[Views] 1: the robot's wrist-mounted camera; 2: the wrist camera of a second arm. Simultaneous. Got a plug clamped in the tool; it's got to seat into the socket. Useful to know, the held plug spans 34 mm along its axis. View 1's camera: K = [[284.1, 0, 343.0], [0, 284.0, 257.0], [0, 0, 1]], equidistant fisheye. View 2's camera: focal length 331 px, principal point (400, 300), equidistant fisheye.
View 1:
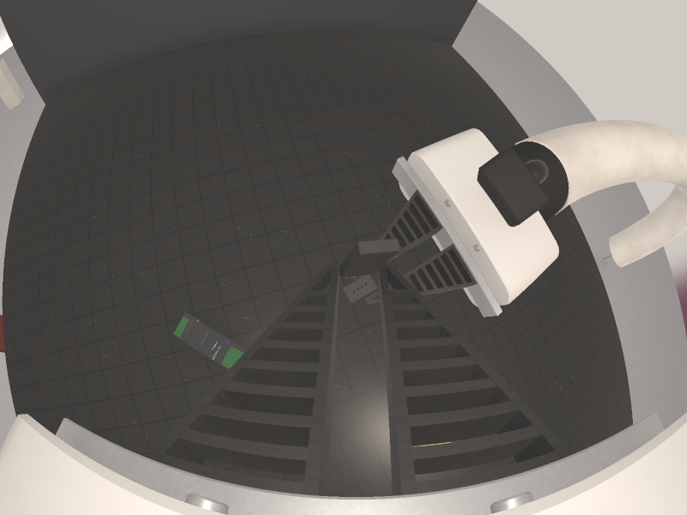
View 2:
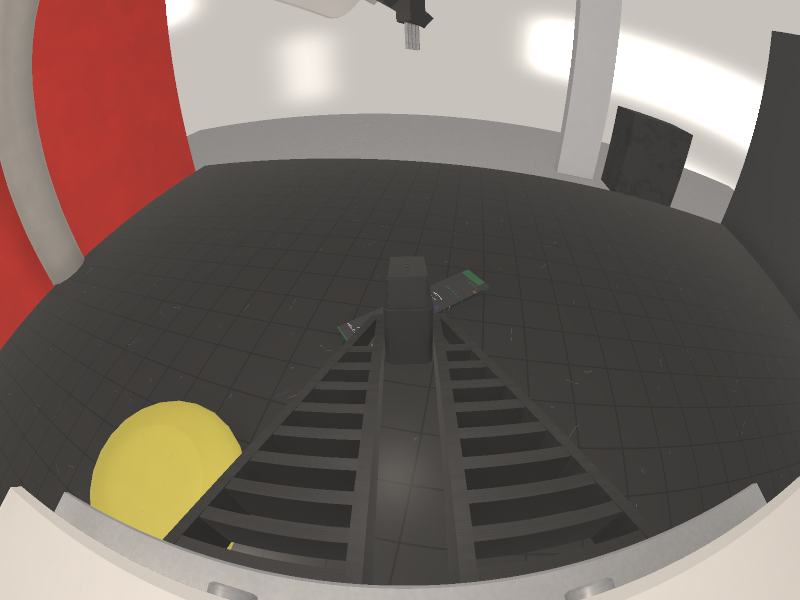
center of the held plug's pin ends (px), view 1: (350, 276)
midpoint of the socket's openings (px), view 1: (360, 288)
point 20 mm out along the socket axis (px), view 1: (360, 285)
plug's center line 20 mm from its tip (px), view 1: (365, 260)
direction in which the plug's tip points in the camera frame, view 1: [-0.20, 0.29, 0.94]
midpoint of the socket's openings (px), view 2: (407, 265)
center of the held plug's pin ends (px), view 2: (413, 49)
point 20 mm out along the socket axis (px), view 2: (405, 188)
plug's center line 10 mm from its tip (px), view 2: (411, 13)
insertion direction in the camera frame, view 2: [0.03, 0.92, 0.40]
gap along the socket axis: 56.8 mm
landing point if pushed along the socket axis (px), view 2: (417, 262)
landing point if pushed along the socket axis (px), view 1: (353, 286)
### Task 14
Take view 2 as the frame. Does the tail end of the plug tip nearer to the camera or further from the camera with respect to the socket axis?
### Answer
nearer
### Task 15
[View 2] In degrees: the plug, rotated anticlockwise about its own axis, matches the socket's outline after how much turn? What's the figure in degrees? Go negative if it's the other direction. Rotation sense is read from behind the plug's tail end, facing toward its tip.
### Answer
22
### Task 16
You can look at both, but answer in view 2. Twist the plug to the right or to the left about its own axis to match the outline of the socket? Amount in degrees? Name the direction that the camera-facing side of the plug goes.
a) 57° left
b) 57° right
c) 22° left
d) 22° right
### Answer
d
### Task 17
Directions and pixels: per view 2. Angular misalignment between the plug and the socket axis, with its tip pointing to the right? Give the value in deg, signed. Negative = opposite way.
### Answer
1
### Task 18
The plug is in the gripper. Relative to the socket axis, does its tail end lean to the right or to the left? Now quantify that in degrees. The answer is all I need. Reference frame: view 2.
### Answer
1° left
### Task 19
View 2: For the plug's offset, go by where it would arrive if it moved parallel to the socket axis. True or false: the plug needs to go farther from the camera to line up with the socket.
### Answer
False
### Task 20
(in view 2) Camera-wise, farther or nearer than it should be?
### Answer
Farther
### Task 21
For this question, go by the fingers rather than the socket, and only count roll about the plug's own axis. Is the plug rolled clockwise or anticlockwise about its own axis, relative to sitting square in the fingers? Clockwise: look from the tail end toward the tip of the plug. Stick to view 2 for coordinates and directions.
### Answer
anticlockwise
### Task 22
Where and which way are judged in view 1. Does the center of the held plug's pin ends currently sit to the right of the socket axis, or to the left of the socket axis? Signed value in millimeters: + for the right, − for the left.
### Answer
-3.7
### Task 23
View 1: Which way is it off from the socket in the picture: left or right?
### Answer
Left
